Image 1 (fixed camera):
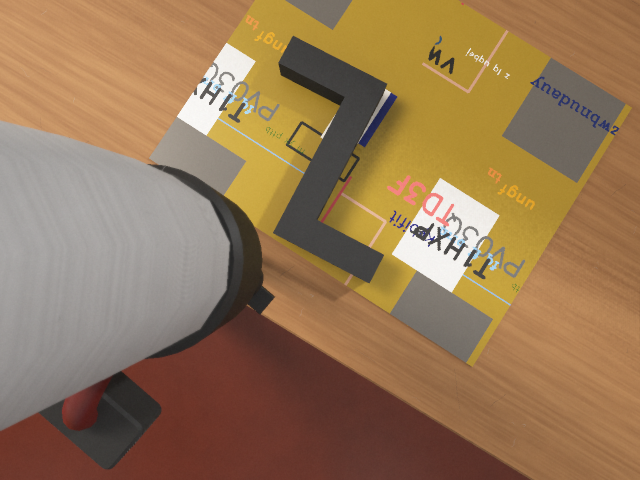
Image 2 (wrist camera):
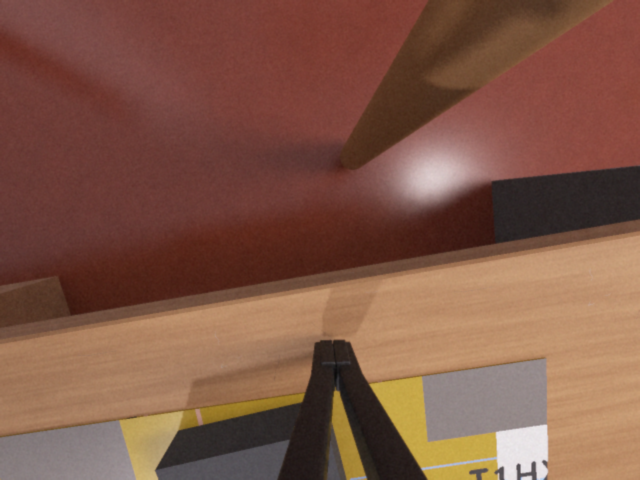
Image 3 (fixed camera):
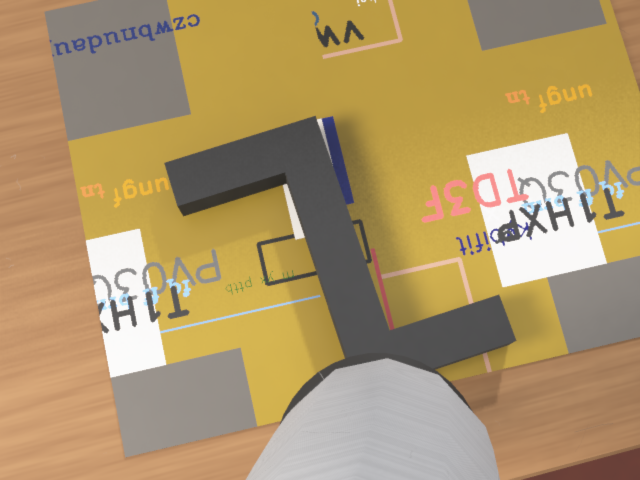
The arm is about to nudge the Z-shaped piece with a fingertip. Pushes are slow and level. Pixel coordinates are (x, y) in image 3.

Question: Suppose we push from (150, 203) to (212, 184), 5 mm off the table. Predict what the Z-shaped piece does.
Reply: It slides, and turns clockwise by about 10° (seen from above).
